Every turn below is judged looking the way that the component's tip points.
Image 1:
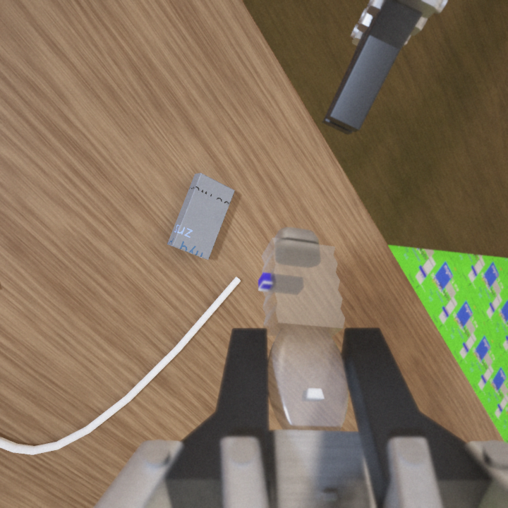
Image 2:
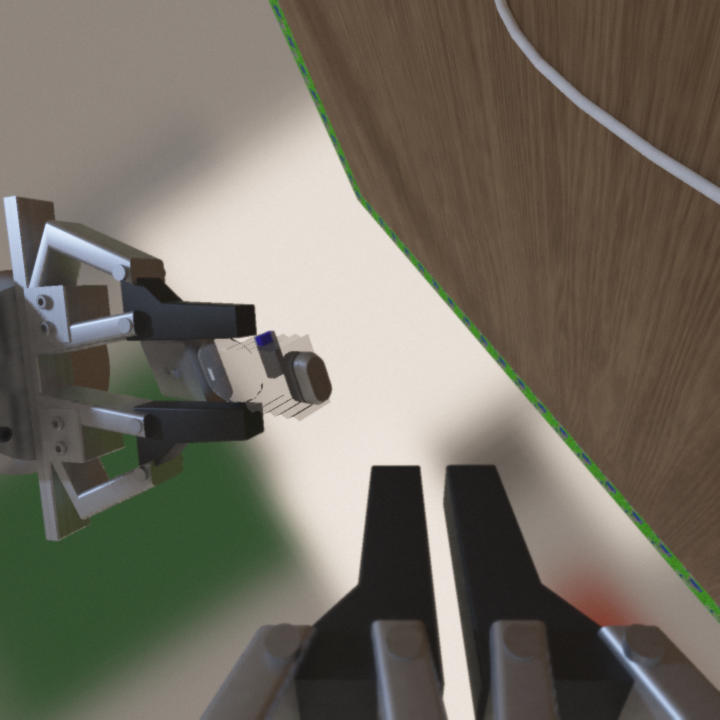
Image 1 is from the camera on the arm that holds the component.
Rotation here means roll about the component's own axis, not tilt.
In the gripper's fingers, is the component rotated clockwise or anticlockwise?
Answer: Clockwise
